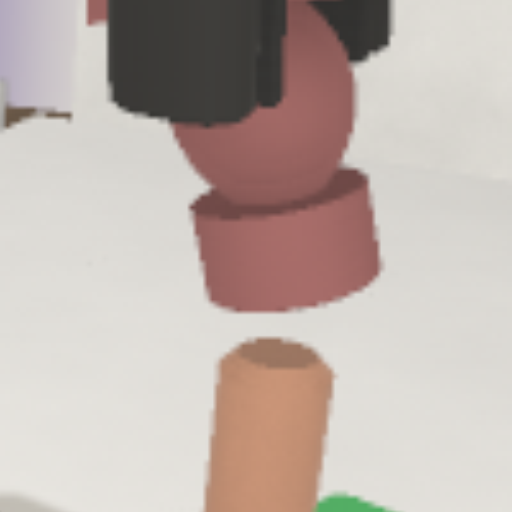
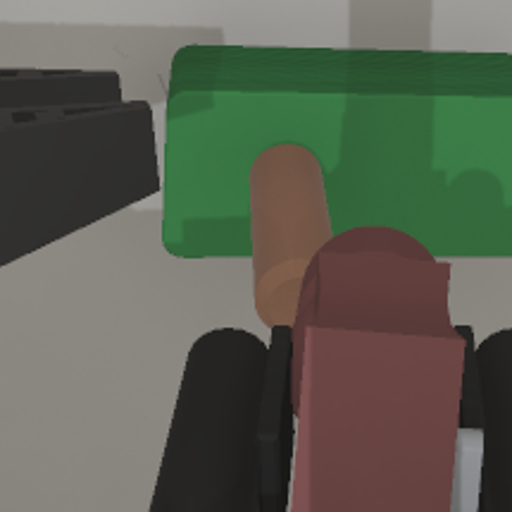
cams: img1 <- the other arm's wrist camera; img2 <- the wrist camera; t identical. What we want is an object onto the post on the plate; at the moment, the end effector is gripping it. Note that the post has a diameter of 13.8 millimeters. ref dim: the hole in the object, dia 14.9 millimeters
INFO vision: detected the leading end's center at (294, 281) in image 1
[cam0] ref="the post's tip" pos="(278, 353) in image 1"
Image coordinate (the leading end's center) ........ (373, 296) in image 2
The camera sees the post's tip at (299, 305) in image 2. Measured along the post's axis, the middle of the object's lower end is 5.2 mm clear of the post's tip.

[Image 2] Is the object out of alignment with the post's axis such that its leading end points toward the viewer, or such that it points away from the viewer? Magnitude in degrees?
away, 14°

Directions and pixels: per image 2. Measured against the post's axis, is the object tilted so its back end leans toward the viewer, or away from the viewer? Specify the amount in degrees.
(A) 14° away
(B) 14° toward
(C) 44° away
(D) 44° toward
B

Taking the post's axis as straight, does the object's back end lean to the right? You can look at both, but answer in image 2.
no

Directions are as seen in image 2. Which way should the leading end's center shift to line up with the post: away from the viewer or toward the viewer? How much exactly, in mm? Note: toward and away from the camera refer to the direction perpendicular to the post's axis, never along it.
away, 2.7 mm

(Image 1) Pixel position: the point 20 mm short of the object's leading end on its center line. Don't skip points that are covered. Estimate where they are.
(266, 125)

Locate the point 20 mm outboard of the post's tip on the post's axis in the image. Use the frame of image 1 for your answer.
(296, 187)

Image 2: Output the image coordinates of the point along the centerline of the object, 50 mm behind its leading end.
(370, 472)

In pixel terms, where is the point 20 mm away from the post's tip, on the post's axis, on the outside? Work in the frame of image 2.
(308, 391)

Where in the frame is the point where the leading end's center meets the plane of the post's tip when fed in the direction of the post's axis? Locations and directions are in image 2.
(368, 276)

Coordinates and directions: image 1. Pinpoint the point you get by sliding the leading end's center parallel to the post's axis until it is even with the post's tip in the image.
(290, 321)
